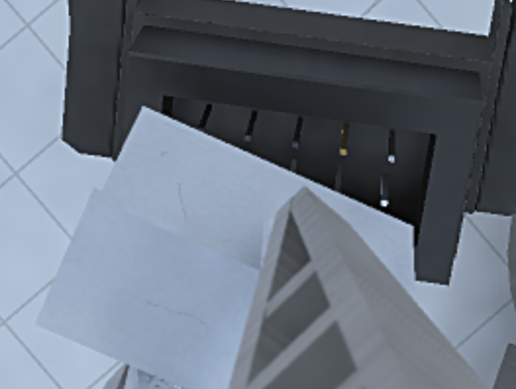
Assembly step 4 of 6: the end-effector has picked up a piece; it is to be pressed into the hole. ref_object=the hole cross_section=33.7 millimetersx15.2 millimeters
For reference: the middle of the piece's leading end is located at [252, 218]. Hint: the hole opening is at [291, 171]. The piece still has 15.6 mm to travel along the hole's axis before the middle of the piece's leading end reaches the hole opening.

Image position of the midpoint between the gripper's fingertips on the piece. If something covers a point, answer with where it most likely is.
[224, 304]

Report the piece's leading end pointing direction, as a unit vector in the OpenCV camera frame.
[0.10, -0.37, 0.92]

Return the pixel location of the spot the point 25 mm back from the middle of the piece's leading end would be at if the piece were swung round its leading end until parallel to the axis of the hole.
[227, 323]

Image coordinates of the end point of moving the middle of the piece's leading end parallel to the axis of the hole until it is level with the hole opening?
[265, 168]

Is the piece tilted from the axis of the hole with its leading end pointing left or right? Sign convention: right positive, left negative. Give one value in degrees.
-1

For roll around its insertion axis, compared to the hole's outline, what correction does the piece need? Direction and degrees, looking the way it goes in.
Counterclockwise 17°

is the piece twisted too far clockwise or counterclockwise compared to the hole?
clockwise

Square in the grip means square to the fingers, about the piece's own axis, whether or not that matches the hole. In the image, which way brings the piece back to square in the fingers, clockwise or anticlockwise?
clockwise
